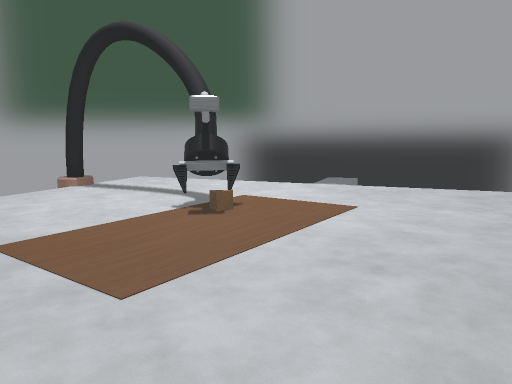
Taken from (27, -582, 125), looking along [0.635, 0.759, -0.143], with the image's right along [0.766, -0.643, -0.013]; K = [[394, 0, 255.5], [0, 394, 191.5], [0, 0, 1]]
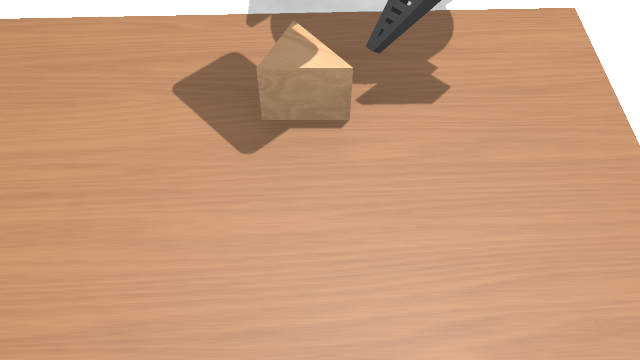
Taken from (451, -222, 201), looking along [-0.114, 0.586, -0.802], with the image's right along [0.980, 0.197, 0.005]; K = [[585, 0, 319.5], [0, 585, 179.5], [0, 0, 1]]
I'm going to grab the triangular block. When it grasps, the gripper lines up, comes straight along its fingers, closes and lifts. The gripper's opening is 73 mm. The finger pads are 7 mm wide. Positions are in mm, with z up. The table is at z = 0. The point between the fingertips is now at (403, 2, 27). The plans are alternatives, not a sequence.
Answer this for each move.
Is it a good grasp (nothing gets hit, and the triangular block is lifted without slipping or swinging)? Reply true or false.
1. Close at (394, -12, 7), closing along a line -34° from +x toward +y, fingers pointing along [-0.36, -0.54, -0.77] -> false
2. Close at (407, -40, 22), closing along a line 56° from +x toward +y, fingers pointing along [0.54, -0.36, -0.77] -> true
